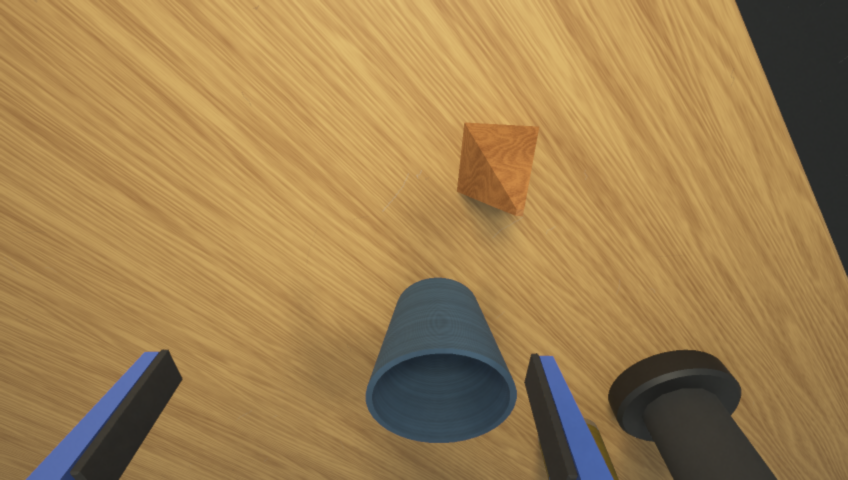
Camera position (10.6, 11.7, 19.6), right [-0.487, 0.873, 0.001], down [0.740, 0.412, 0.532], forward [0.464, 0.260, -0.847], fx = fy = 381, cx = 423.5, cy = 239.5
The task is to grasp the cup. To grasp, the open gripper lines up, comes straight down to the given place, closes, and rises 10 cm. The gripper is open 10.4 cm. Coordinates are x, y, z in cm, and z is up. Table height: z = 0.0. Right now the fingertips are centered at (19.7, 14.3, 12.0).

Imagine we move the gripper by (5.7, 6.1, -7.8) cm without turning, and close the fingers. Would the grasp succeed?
Yes

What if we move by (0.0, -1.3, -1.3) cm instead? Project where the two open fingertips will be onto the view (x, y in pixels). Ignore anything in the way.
(157, 318) and (486, 321)

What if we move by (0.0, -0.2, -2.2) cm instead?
(205, 310) and (507, 313)

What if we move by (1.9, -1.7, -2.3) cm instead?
(154, 327) and (443, 330)

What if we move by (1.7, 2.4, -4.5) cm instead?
(284, 320) and (523, 322)
